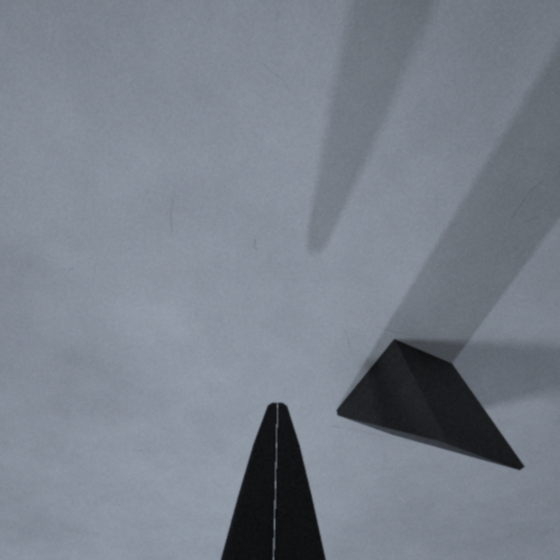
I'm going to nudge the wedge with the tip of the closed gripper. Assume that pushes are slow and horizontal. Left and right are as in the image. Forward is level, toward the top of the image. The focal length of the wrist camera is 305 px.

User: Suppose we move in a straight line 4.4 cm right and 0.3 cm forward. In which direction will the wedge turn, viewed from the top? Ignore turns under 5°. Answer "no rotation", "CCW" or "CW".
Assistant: CW

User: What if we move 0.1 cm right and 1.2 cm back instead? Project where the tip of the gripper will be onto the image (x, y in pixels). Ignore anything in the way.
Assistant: (280, 429)

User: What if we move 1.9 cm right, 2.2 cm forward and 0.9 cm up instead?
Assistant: (342, 379)

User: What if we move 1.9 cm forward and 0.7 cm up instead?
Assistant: (276, 380)

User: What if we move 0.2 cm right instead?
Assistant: (282, 406)
